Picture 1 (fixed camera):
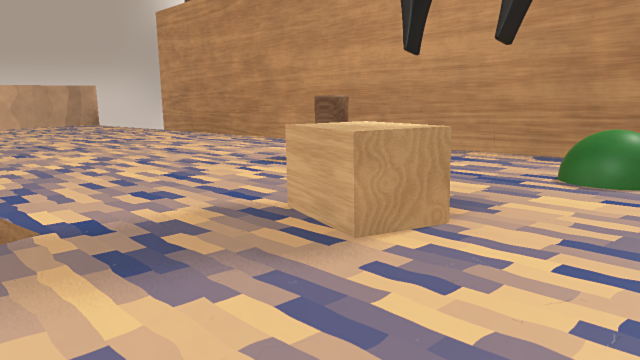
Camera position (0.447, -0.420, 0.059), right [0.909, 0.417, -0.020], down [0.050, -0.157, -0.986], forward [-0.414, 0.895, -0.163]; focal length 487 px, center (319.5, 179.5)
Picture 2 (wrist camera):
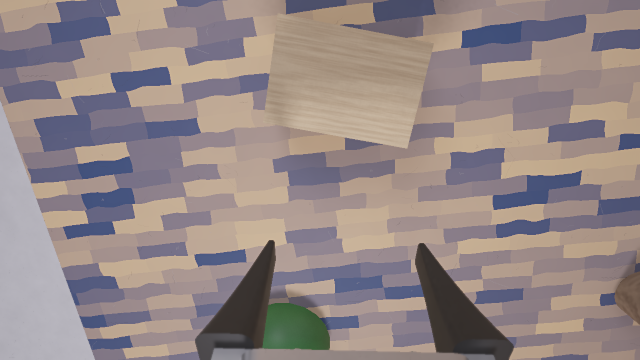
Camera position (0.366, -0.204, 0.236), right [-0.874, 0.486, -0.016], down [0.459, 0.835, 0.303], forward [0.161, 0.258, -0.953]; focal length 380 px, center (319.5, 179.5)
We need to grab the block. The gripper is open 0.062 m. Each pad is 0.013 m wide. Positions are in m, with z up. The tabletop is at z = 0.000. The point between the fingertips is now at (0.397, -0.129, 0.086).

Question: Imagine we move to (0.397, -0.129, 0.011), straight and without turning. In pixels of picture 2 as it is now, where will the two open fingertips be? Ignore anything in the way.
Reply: (290, 193) and (389, 194)

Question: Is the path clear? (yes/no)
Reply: yes

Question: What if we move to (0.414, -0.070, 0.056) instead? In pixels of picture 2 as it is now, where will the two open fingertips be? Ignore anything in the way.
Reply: (311, 319) and (421, 322)

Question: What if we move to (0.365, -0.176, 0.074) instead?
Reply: (287, 116) and (434, 118)

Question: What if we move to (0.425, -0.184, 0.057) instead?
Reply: (177, 157) and (304, 159)

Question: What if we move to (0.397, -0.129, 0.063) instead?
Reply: (281, 227) and (405, 230)
